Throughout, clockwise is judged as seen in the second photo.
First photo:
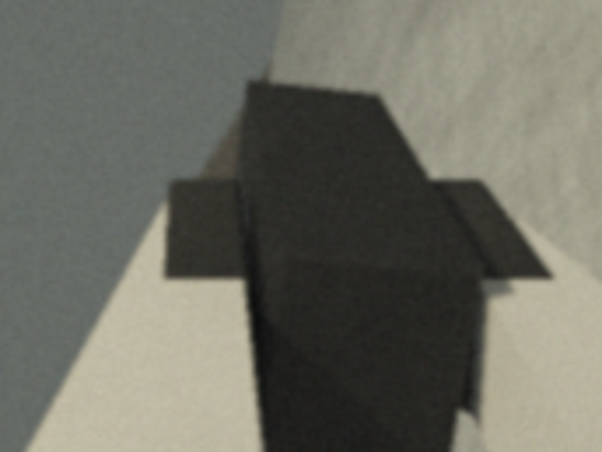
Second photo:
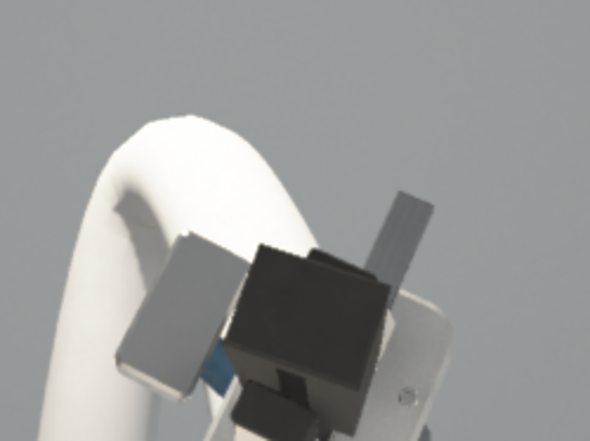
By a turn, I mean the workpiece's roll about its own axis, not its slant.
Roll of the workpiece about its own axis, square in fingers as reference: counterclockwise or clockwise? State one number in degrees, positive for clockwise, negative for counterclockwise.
-6

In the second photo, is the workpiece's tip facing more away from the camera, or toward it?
toward

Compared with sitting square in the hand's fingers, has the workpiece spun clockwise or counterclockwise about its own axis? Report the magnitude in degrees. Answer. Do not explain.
6 deg counterclockwise
